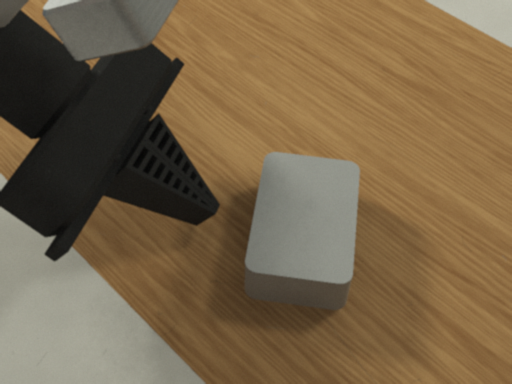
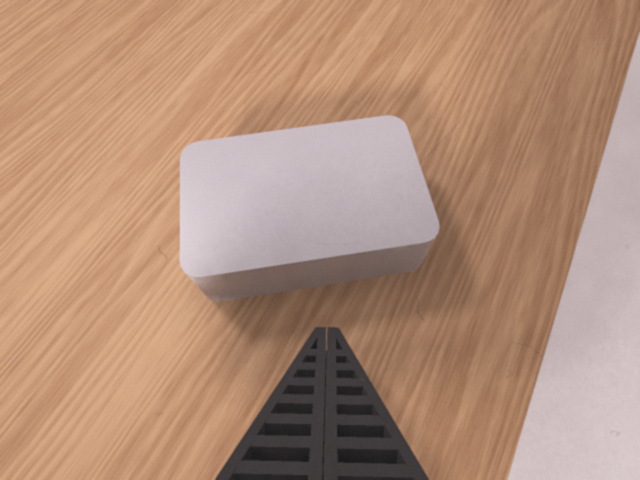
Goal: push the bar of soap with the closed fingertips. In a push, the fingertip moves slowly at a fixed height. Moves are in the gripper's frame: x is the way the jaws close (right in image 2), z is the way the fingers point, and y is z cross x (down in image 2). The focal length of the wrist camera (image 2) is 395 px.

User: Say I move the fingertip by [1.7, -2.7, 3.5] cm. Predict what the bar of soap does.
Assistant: It slides, and turns counterclockwise by about 25° (seen from above).
